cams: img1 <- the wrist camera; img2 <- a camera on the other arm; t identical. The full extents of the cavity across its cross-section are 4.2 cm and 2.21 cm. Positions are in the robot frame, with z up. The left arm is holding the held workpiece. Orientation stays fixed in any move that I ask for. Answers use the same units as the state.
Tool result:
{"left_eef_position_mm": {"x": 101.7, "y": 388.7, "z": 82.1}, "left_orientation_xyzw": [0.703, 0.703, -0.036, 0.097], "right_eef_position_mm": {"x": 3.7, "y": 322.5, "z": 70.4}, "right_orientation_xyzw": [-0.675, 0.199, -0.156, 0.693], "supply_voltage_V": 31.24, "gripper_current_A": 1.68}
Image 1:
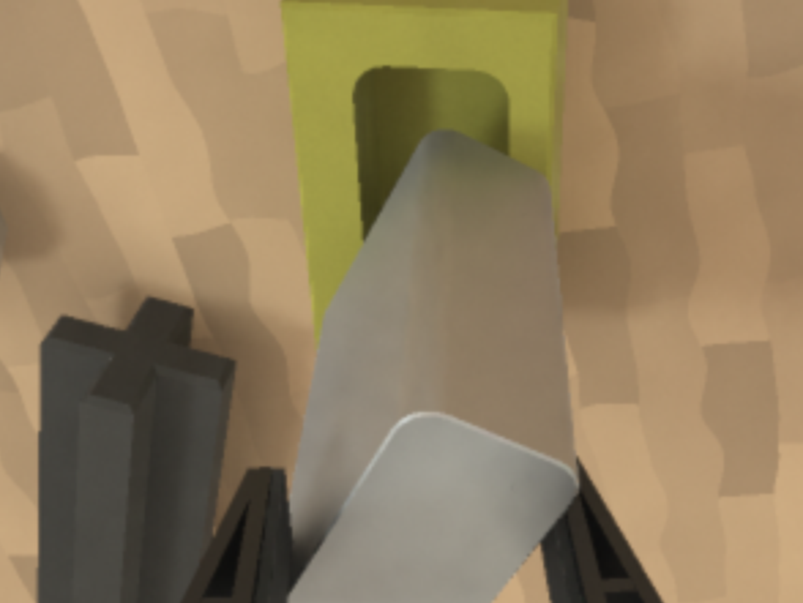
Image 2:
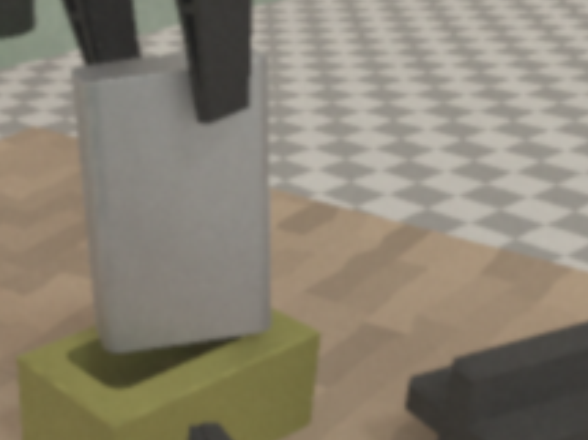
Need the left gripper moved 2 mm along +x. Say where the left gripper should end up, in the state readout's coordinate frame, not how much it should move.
{"x": 103.7, "y": 388.7, "z": 82.1}
